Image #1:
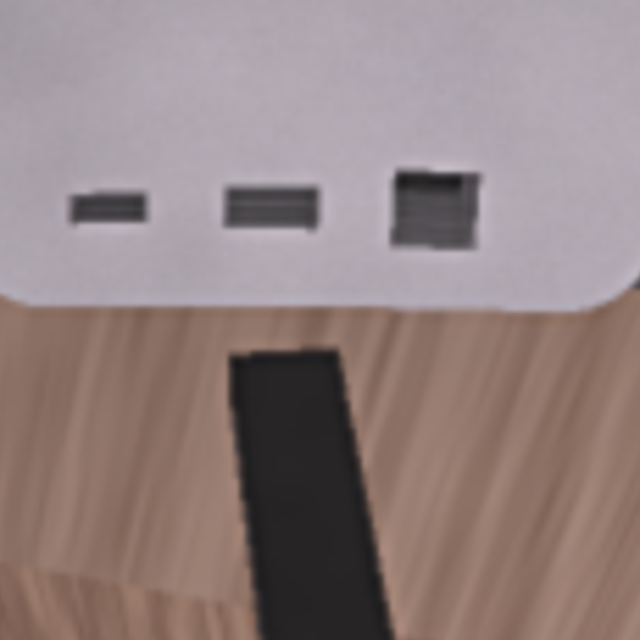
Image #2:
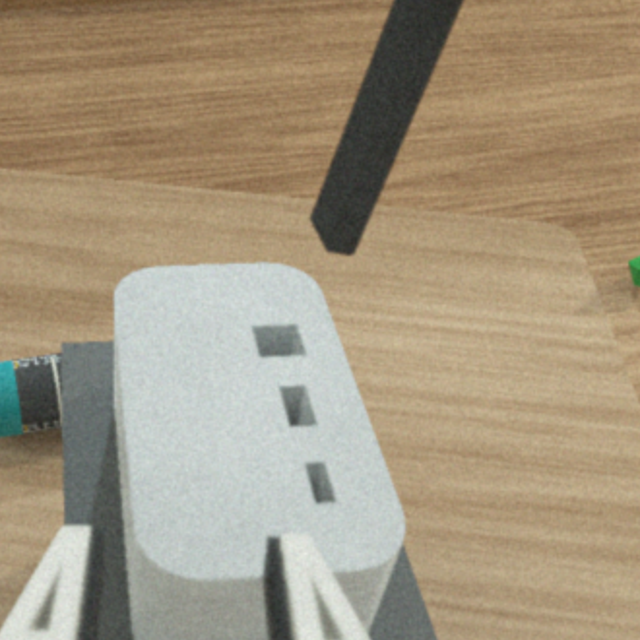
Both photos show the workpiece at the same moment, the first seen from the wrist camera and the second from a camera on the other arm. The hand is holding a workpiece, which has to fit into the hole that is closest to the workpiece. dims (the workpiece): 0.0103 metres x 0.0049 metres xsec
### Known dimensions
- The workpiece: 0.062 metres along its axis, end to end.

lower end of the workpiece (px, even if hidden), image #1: (282,365)
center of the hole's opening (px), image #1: (271,207)
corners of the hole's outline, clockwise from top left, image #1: (223,185), (319,186), (318,229), (223,229)
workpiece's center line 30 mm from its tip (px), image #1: (320,610)
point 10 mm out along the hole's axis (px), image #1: (270,243)
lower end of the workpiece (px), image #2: (329,240)
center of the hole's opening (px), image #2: (297,405)
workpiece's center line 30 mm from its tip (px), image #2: (404,56)
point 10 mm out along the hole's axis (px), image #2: (305,367)
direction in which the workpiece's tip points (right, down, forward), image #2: [-0.23, 0.79, 0.57]
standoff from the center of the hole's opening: 37.2 mm
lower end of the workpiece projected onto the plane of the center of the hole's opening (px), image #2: (297,400)
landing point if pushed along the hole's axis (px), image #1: (282,209)

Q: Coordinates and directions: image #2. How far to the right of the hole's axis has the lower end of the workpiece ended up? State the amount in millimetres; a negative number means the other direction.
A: -0.3

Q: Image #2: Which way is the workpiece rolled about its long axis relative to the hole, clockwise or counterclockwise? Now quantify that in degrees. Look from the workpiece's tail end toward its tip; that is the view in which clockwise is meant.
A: 0°

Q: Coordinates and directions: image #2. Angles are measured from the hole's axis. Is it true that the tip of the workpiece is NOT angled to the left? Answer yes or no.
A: no

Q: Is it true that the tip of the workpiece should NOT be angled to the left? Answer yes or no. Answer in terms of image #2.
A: yes

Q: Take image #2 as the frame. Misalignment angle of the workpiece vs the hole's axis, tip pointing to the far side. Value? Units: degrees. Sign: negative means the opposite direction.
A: -10

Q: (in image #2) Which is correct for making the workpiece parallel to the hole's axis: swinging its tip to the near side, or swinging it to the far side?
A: far side

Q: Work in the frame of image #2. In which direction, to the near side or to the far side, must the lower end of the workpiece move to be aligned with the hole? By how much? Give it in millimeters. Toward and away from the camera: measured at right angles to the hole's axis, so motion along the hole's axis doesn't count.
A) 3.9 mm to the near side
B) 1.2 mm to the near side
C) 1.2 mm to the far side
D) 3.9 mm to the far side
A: B

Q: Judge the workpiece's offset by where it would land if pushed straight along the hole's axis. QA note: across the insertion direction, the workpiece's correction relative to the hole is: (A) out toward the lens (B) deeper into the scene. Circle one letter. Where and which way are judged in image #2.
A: A
